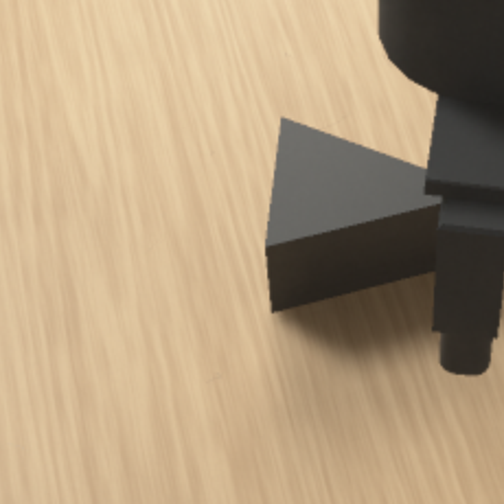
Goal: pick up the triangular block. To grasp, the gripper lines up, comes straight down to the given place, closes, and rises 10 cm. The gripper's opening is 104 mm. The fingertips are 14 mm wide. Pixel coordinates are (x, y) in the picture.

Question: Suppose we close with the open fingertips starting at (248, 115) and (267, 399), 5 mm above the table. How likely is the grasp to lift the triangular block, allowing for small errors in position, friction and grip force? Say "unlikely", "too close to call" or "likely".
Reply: too close to call
